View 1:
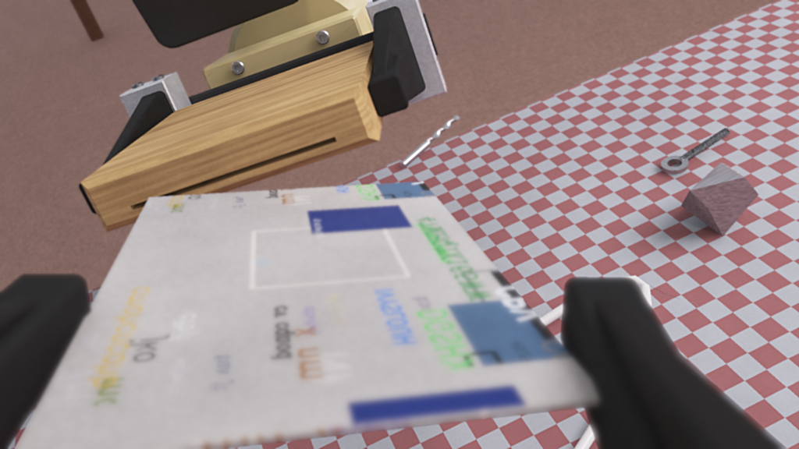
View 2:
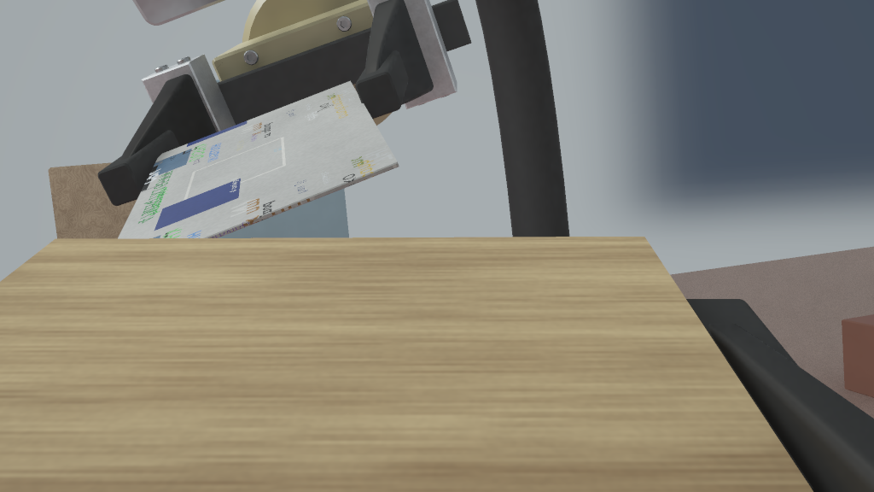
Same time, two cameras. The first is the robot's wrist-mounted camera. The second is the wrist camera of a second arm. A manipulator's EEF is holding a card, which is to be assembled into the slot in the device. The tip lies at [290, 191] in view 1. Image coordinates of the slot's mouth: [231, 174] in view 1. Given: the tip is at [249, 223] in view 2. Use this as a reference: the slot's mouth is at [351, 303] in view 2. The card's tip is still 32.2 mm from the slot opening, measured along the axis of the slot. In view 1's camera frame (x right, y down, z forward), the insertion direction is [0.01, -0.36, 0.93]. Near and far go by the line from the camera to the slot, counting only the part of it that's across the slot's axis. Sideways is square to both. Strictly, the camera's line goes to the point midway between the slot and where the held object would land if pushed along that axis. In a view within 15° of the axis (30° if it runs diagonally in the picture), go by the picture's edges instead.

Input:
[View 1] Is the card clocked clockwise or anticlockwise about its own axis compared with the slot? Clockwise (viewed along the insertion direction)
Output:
Clockwise

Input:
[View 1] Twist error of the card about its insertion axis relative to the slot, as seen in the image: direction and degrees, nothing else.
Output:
clockwise 19°

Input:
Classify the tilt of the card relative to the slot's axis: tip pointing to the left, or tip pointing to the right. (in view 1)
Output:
Left

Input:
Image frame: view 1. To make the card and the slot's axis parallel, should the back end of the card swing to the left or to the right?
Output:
Left

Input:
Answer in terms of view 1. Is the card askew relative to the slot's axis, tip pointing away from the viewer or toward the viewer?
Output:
Away

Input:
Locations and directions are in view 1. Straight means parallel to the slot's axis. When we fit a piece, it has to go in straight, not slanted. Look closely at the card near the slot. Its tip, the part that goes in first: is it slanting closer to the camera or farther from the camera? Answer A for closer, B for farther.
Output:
B

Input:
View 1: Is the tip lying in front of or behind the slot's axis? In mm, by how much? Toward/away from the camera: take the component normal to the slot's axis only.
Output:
16.4 mm in front

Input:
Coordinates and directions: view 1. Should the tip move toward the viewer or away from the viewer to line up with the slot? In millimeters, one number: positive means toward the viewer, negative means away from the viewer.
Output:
-16.4
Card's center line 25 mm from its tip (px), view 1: [296, 229]
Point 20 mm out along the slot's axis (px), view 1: [211, 201]
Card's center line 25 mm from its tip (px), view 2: [252, 182]
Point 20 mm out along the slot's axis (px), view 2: [365, 248]
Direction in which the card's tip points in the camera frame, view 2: [0.19, 0.35, -0.92]
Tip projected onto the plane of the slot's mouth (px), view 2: [194, 303]
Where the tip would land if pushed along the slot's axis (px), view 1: [310, 147]
